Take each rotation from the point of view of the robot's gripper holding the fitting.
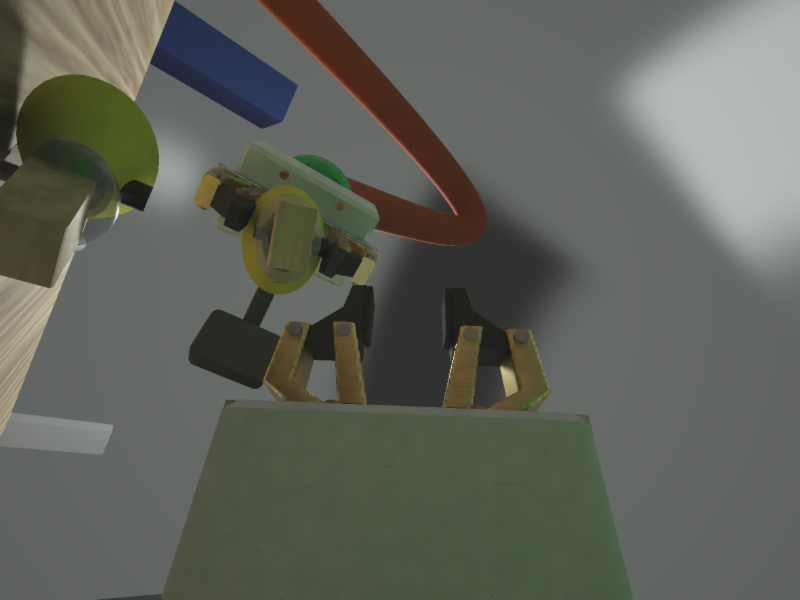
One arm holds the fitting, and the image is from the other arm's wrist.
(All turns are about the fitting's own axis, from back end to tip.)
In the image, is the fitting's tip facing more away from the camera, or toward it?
toward

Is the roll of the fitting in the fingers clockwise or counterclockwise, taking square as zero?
clockwise

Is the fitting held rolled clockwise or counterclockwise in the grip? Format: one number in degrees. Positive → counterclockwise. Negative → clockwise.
-16.2
